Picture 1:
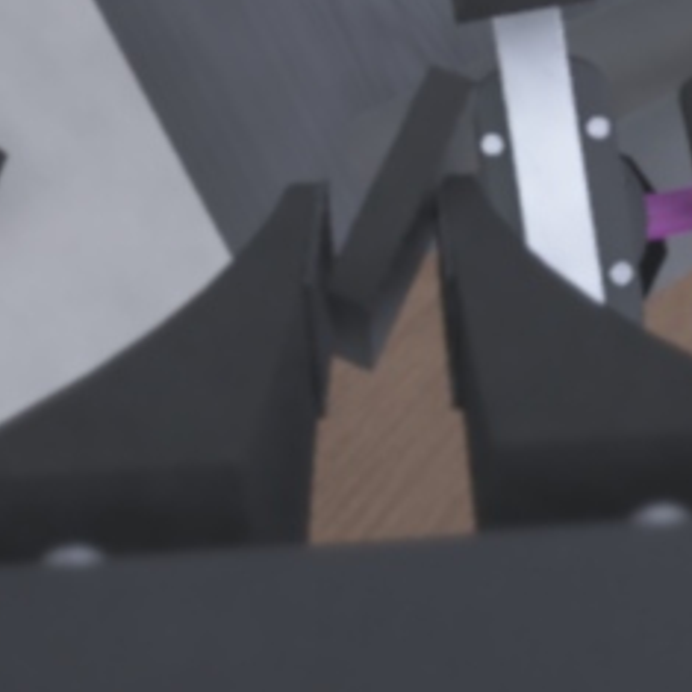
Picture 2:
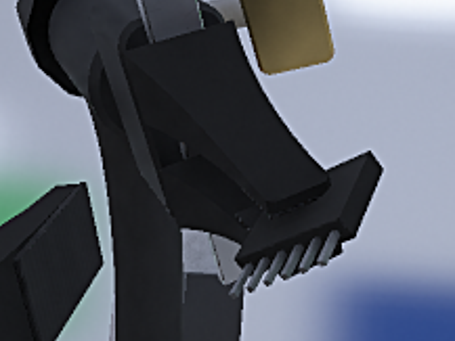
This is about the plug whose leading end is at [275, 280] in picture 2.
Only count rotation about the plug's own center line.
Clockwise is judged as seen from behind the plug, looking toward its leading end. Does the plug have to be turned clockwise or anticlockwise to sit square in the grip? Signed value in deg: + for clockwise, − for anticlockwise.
-26
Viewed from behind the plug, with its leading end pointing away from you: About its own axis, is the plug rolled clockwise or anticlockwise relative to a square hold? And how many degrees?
26 degrees clockwise
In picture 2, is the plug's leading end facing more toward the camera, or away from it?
Toward
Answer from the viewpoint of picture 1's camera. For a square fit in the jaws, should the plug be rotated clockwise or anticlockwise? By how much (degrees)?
26 degrees anticlockwise
